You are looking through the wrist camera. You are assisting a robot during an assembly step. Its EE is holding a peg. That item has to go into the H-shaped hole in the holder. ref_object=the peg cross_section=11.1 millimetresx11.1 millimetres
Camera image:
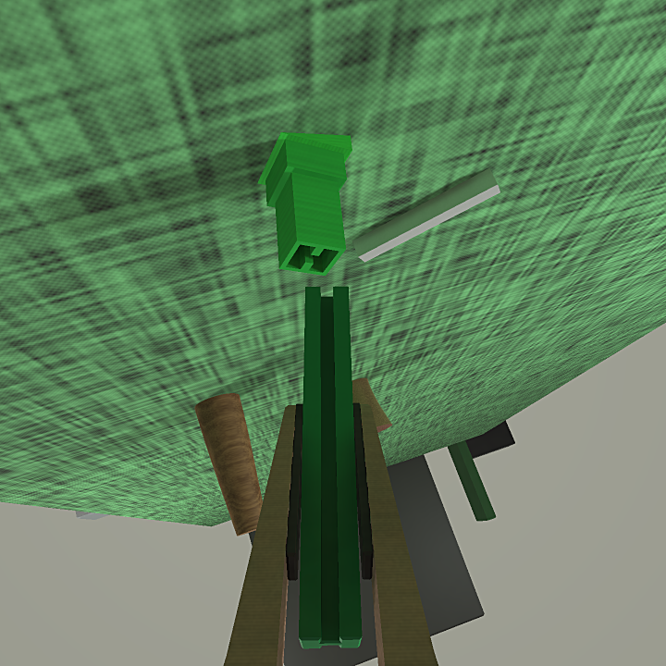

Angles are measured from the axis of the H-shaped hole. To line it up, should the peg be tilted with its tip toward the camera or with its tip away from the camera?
Tilt it 11° with its tip toward the camera.

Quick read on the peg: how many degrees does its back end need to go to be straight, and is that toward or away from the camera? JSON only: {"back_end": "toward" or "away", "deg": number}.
{"back_end": "away", "deg": 11}

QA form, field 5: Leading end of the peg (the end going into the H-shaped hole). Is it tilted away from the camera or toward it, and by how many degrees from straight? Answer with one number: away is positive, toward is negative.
11°

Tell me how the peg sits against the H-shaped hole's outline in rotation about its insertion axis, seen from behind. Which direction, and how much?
Counterclockwise, 23 degrees

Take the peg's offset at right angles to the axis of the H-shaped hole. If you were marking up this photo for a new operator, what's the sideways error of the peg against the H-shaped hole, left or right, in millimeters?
Right, 3.1 mm

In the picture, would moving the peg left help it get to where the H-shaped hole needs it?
Yes

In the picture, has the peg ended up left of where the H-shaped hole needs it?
No

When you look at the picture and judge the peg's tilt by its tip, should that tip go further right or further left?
The tip should go further left.

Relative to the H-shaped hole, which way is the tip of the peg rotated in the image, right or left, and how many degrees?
Right, 4 degrees

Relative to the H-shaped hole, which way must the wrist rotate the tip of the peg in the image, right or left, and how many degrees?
Left, 4 degrees

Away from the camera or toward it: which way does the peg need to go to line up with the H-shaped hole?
away

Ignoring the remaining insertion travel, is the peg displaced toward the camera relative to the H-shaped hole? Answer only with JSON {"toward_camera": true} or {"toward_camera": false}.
{"toward_camera": true}

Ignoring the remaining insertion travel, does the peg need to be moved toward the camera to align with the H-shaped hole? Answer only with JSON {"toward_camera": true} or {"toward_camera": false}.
{"toward_camera": false}
